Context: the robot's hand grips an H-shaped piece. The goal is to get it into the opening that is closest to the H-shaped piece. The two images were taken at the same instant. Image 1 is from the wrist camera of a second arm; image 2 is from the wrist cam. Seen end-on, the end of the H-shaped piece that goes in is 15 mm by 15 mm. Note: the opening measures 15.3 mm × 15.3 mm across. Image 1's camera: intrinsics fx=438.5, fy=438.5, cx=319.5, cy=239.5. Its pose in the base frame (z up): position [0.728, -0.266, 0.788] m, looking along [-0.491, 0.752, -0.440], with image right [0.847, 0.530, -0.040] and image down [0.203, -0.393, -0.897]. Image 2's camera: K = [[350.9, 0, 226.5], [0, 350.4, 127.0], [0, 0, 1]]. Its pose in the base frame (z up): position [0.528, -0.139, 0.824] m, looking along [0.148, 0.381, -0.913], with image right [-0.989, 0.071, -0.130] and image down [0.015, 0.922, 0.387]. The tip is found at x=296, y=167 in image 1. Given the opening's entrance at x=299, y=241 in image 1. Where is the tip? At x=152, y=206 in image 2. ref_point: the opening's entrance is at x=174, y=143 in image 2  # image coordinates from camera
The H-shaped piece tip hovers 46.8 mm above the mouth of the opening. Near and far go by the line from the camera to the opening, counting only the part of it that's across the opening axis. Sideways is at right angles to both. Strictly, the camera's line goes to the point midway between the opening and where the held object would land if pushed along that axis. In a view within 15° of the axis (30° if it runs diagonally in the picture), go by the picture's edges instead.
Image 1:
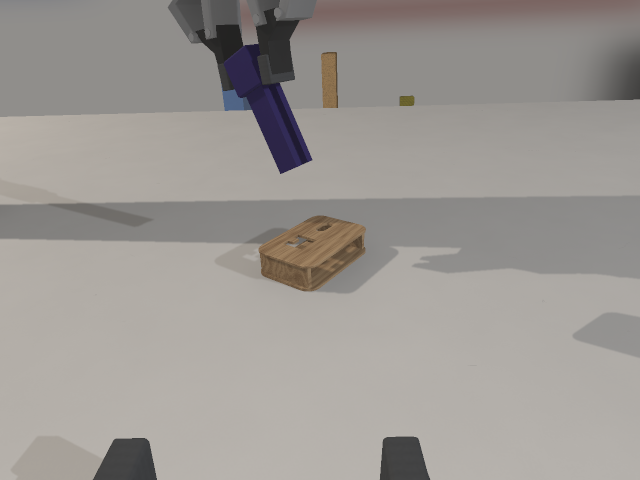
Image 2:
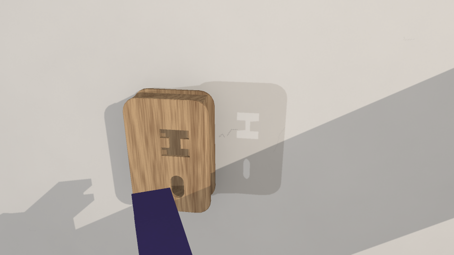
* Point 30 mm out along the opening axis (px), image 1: x=296, y=197
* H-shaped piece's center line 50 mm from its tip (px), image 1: x=261, y=87
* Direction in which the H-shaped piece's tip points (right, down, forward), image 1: [0.40, 0.90, 0.18]
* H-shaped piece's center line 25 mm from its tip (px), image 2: x=161, y=247
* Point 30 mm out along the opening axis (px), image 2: x=156, y=172
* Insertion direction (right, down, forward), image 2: [0.13, -0.39, 0.91]
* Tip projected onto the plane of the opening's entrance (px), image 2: x=181, y=153
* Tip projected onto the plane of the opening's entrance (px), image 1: x=301, y=237

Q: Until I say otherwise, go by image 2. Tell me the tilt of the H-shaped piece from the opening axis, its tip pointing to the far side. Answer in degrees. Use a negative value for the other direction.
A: 14

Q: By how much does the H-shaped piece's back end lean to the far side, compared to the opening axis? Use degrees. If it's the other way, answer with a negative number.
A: -14

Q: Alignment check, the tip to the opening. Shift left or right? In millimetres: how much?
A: Left, 5.7 mm

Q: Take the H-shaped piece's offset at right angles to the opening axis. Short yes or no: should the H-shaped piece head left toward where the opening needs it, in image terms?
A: Yes

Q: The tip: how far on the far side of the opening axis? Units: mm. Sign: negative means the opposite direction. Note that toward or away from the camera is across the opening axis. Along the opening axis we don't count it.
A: 3.2

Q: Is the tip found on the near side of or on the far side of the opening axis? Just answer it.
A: Far side

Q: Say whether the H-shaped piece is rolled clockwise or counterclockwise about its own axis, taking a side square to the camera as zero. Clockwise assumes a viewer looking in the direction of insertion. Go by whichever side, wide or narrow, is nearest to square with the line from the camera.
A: Clockwise

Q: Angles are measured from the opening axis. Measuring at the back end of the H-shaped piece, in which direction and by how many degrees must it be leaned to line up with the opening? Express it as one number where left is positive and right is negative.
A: +21°

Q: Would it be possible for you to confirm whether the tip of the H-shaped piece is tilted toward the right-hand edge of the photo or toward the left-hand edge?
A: It is tilted toward the left-hand edge.
